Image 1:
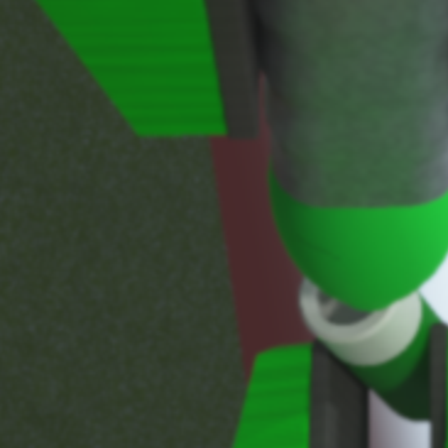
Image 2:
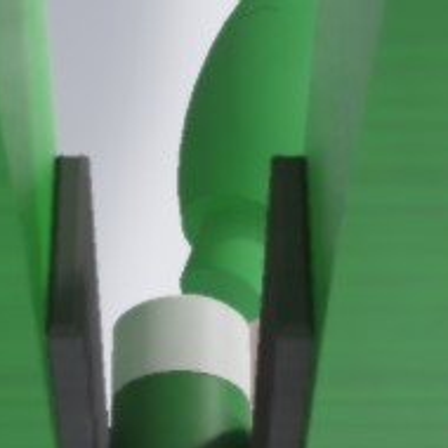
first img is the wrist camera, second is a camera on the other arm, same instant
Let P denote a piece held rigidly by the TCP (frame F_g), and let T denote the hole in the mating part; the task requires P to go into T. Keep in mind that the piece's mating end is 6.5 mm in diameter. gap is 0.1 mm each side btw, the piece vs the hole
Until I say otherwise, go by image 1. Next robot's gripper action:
Swing the piece's back end 18.1° left, pivoting on its tip. Move the piece 3 mm left. Then slide it straight in.
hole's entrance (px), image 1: [348, 289]
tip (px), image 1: [369, 277]
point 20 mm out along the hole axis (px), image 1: [263, 196]
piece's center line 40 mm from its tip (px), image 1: [365, 33]
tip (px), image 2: [221, 297]
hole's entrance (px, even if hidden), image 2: [180, 330]
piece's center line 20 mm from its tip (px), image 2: [299, 90]
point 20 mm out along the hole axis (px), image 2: [180, 108]
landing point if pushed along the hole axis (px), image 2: [221, 328]
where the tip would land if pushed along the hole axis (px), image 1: [379, 288]
